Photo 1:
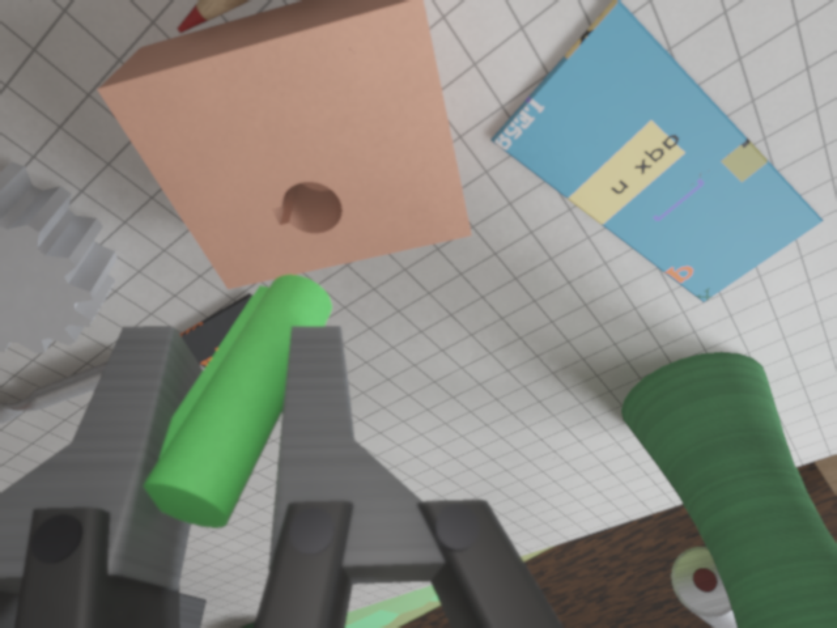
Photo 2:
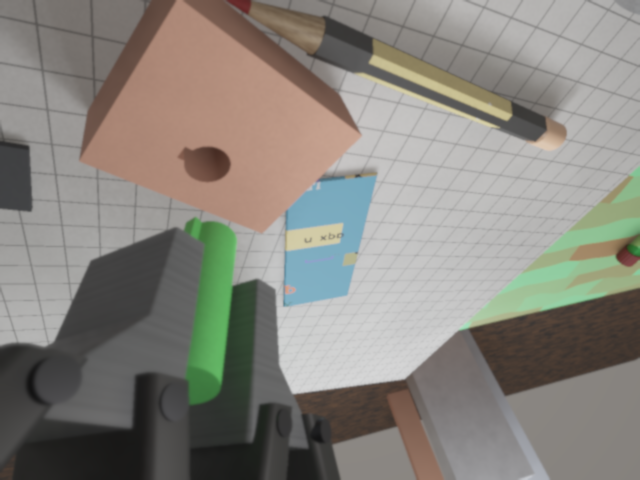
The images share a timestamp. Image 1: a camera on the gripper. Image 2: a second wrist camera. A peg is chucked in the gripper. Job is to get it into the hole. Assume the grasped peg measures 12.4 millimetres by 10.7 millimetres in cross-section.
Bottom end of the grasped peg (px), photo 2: [212, 240]
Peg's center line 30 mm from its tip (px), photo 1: [211, 459]
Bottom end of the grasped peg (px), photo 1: [301, 299]
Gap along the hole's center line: 24.6 mm
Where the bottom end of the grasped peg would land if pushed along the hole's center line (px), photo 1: [315, 216]

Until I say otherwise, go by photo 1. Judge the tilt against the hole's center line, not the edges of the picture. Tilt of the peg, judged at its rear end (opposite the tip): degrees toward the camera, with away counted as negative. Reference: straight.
-6°

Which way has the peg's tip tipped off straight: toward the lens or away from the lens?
Toward the lens, by 6°.
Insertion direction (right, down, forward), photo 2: [-0.26, -0.75, 0.61]
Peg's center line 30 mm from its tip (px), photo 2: [191, 351]
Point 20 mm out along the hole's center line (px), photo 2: [215, 220]

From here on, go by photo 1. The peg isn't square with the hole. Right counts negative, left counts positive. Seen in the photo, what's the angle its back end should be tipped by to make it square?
-14°

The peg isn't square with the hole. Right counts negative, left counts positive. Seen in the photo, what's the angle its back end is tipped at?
14°
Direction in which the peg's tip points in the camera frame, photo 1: [0.22, -0.69, 0.69]
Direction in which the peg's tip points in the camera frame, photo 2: [-0.09, -0.62, 0.78]
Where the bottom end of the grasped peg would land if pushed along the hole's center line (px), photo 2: [204, 169]
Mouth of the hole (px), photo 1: [312, 208]

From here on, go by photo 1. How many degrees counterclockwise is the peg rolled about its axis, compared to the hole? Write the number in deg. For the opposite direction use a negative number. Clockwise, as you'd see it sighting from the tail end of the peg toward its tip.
-16

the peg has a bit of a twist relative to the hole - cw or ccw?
cw
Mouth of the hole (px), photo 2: [207, 165]

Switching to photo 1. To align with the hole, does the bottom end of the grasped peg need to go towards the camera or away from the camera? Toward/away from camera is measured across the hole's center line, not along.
Towards
